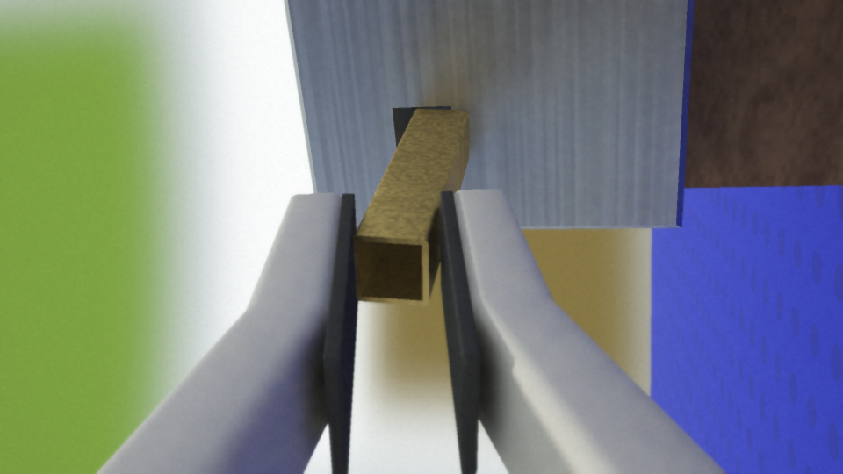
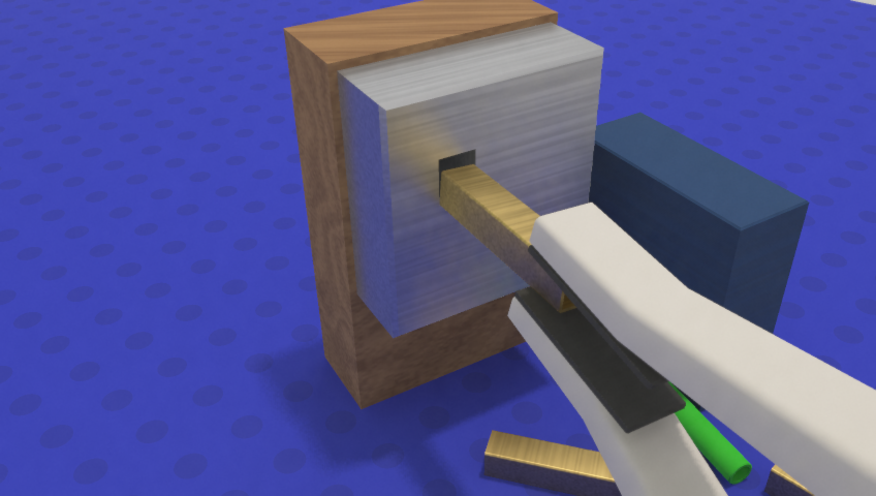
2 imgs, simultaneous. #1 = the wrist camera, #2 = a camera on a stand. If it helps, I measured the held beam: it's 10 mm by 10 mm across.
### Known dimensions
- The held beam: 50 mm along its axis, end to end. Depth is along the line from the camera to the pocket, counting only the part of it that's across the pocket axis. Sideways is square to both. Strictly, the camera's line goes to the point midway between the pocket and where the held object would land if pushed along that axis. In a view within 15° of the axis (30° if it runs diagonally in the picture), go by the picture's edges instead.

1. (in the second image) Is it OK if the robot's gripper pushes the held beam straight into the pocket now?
Not yet. Turn the held beam 4° anticlockwise, as seen from its rear end. Move the held beam 2.3 mm toward the top of the picture and 2.4 mm nearer to the camera. Then push it straight in.
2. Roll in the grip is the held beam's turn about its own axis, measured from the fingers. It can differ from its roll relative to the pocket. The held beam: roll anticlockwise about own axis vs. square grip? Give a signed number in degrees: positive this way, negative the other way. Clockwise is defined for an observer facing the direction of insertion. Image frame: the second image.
0
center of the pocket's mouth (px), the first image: (424, 135)
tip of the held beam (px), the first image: (441, 135)
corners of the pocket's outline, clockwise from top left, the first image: (392, 107), (451, 105), (455, 161), (398, 163)
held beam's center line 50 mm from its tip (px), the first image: (391, 269)
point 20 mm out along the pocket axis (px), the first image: (405, 178)
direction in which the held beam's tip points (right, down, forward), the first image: [0.15, -0.46, 0.88]
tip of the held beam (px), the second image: (457, 185)
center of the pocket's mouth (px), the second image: (457, 173)
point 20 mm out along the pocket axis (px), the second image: (501, 209)
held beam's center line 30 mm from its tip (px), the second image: (524, 241)
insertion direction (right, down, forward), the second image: [-0.50, -0.49, 0.72]
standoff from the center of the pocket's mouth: 0.1 mm
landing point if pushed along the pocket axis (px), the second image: (457, 184)
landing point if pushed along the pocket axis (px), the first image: (442, 135)
